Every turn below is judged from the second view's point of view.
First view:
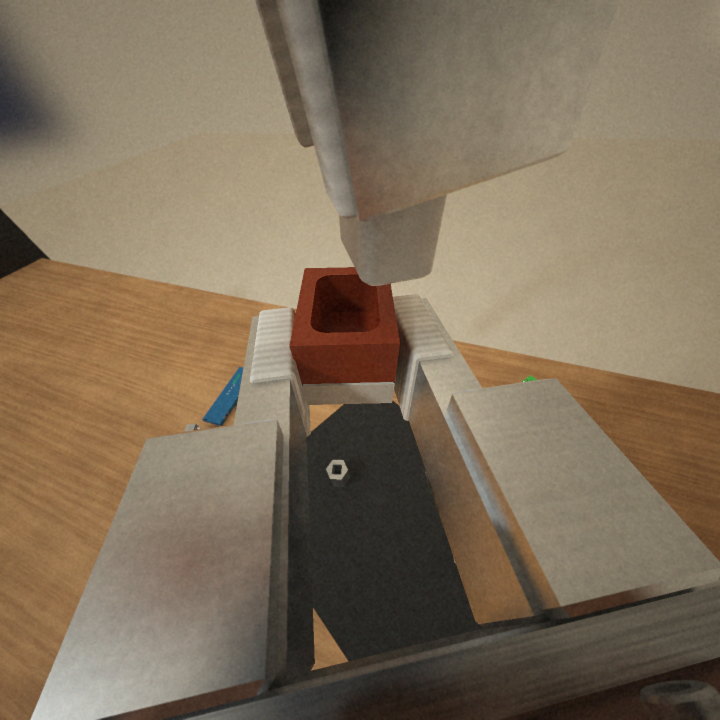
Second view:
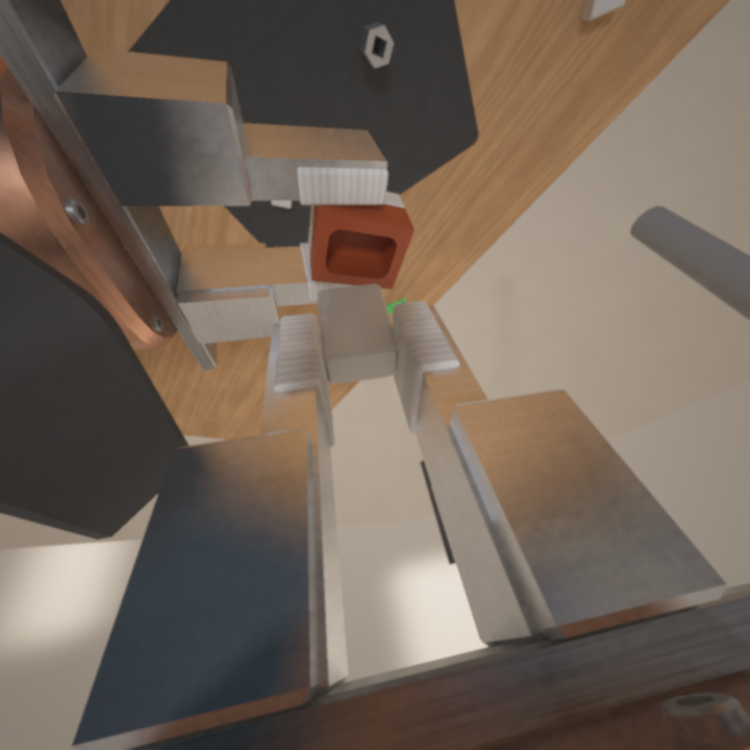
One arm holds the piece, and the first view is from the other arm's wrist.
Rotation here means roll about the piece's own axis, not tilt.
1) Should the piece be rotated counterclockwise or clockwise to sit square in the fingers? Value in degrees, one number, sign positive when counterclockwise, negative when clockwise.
0.0
